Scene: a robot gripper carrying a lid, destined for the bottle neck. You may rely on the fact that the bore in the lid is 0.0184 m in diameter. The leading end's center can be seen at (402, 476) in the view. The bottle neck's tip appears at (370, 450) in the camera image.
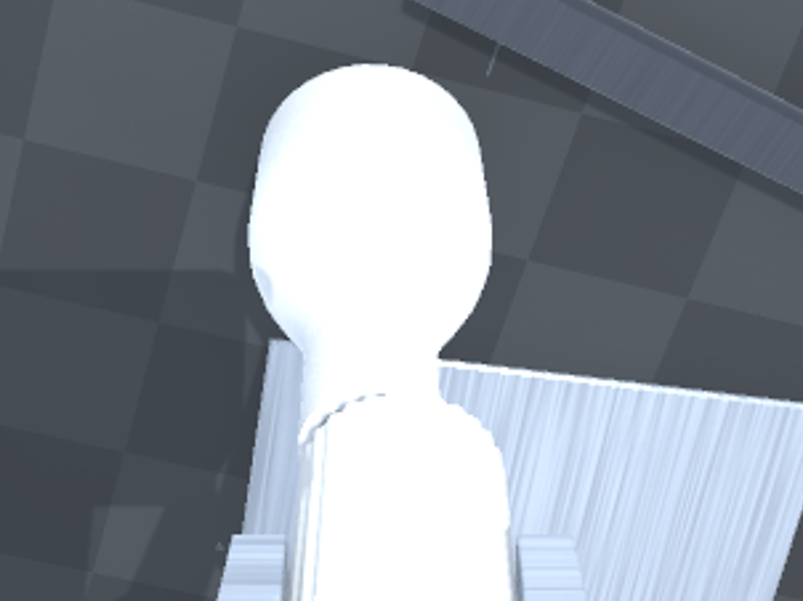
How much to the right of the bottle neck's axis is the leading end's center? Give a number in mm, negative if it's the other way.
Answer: 3

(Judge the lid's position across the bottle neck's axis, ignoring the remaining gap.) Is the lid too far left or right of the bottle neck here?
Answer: right

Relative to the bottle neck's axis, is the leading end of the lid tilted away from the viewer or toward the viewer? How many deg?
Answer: 0 deg

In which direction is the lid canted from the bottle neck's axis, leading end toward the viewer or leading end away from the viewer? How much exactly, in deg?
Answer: 0 deg

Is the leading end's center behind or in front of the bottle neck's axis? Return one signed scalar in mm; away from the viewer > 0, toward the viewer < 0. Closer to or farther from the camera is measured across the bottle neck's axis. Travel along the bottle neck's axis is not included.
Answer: -1

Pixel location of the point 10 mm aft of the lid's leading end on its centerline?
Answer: (402, 545)

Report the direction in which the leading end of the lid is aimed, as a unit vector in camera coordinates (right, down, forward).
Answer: [0.02, -0.34, 0.94]

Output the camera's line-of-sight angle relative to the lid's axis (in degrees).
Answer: 41

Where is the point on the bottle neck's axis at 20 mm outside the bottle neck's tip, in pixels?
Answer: (371, 590)

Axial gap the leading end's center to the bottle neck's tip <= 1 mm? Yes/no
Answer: No

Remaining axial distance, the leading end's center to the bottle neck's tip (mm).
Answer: 5 mm

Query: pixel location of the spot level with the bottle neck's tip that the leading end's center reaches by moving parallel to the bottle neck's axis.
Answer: (401, 446)

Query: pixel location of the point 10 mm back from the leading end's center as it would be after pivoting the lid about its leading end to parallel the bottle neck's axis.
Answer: (404, 545)
